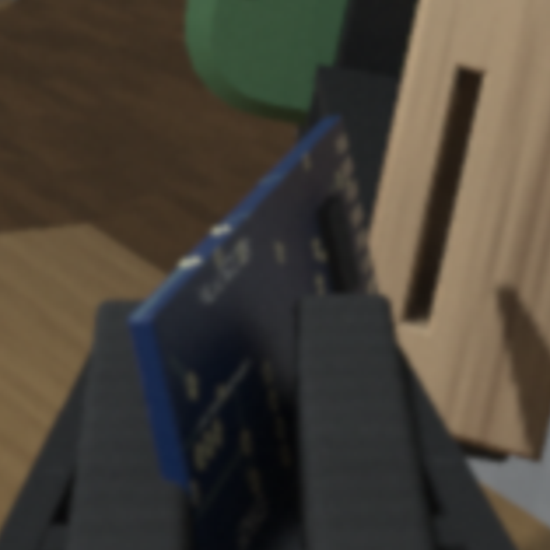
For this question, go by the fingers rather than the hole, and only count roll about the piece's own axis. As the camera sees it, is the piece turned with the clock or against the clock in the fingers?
against
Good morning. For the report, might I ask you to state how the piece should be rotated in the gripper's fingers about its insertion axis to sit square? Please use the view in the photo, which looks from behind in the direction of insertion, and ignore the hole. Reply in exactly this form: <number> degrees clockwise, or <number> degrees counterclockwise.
11 degrees clockwise
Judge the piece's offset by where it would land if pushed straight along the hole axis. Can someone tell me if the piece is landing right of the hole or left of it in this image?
It's landing left of it.
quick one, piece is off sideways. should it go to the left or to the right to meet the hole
to the right
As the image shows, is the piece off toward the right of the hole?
No
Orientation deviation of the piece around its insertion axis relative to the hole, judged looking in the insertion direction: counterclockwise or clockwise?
counterclockwise
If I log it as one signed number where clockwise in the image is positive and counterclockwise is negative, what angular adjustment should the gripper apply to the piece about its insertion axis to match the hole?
24°
